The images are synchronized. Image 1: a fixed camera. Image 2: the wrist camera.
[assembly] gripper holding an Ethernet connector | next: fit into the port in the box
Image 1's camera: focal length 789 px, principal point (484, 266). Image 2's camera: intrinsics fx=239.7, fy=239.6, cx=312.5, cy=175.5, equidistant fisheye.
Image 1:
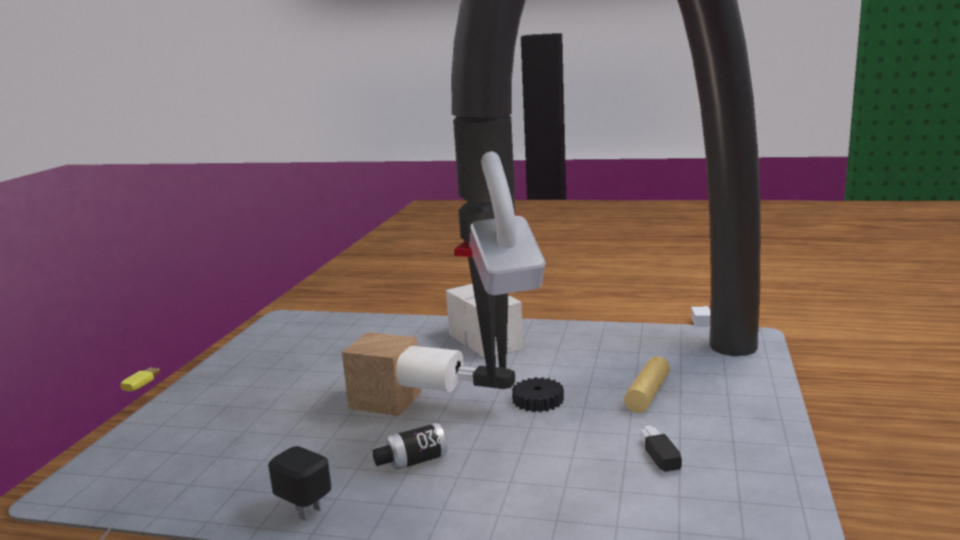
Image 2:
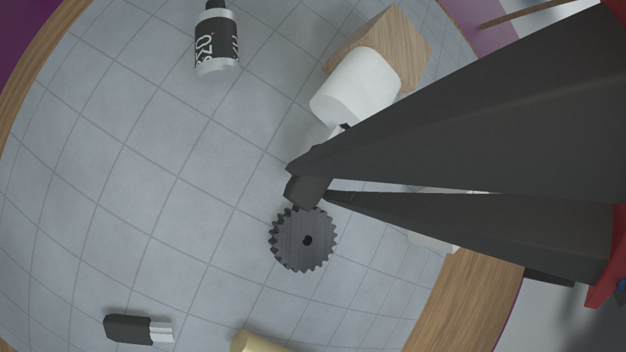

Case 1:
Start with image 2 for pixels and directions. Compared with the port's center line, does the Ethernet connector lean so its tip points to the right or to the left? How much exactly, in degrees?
0.0°
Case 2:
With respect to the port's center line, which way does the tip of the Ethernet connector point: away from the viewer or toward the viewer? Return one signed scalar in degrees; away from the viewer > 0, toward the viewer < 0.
0.0
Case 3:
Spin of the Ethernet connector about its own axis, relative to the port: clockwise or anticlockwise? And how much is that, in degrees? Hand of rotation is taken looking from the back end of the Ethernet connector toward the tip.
0.6° anticlockwise
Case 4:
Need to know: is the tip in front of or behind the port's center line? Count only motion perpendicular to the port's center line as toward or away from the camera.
behind
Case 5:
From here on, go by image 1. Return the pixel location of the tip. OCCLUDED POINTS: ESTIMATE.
(459, 373)
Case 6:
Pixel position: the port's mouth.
(458, 367)
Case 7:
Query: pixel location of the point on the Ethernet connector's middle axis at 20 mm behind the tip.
(481, 376)
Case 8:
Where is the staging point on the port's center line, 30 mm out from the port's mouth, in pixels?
(491, 370)
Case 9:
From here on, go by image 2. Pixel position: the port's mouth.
(350, 131)
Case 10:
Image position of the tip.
(341, 132)
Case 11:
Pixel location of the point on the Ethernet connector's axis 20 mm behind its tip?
(323, 161)
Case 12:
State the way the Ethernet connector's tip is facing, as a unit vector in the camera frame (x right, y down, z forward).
[0.53, -0.81, 0.26]
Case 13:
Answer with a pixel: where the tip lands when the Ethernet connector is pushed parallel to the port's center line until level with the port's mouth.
(343, 130)
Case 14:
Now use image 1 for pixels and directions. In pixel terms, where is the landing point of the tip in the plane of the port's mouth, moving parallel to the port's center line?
(457, 373)
